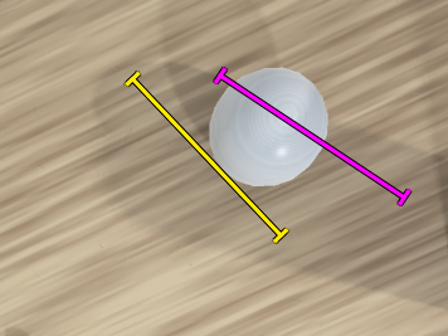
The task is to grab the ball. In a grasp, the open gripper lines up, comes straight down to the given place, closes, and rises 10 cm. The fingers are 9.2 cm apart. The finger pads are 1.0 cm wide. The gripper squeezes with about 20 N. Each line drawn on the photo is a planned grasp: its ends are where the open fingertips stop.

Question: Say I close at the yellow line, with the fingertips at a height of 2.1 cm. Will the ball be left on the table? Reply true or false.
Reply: true
